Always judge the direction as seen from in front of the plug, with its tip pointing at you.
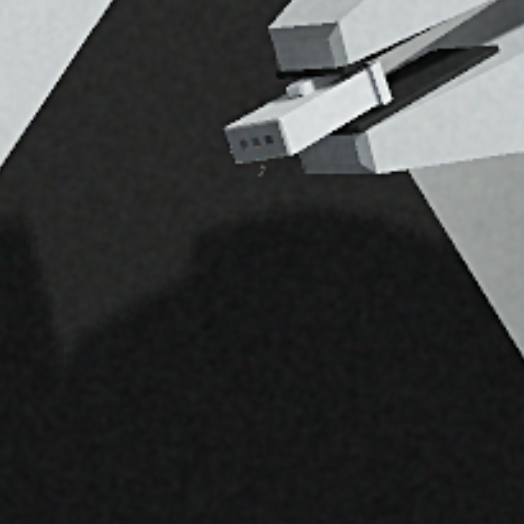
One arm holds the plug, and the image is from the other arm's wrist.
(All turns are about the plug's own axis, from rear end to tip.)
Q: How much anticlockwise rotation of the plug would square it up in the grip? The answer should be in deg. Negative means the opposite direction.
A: -6
